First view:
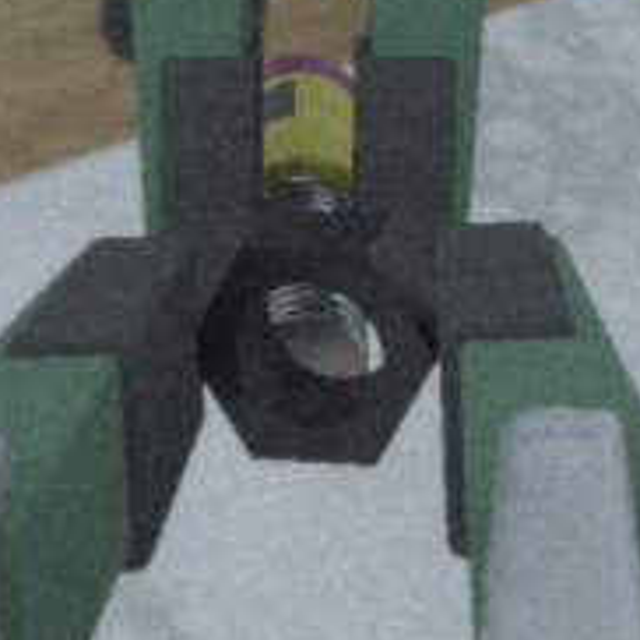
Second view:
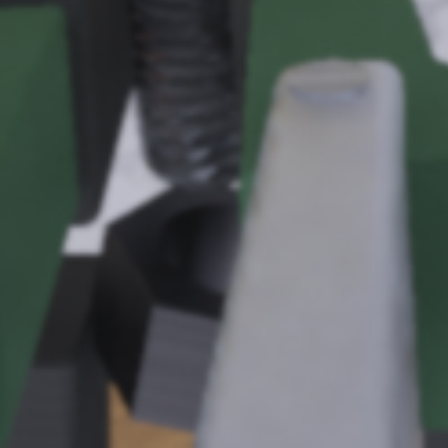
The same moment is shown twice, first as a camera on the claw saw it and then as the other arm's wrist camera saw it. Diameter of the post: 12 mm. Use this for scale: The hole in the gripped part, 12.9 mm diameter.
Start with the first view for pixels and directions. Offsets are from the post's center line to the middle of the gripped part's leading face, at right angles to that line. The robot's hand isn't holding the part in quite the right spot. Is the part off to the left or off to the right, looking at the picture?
It's off to the right.
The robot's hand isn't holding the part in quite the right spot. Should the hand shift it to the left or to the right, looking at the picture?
It should shift it to the left.
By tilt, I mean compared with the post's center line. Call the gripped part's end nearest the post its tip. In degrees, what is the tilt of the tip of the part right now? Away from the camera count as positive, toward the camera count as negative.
+11.1°
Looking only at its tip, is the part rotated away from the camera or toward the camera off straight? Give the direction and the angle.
Away from the camera, 11.1°
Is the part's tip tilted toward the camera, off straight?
No.
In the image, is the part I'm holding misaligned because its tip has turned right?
Yes
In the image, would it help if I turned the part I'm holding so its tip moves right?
No
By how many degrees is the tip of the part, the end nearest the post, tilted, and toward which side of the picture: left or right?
15.3° to the right
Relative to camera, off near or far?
Near
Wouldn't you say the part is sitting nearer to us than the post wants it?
Yes
